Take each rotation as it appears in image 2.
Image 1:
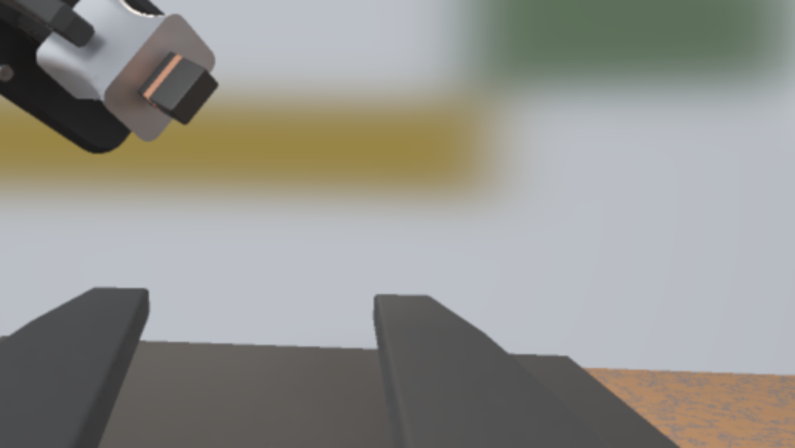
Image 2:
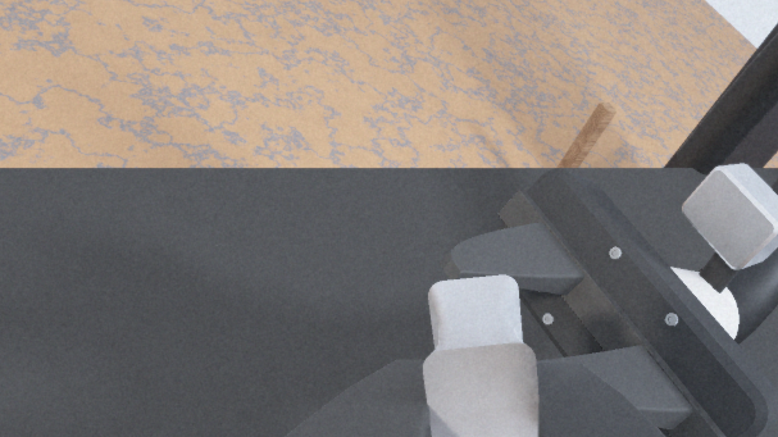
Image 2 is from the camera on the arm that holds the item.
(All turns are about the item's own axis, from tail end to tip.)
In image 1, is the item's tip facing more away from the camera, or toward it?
toward
